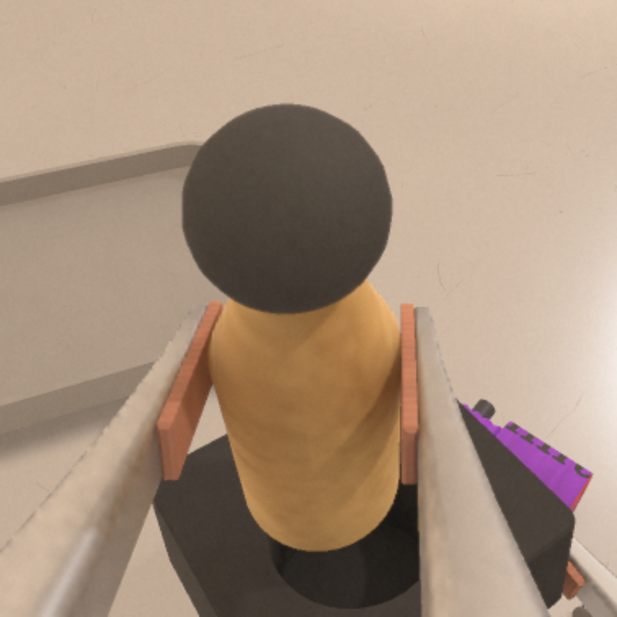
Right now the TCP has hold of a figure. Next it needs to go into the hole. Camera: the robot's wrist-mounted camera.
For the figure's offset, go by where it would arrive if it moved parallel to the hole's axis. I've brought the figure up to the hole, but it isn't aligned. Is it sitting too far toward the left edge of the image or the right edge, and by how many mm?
The left edge, 4.5 mm

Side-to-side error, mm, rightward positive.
-4.5 mm

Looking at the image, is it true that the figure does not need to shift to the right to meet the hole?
No

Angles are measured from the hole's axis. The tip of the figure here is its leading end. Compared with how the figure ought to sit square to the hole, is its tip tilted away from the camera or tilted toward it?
Away from the camera
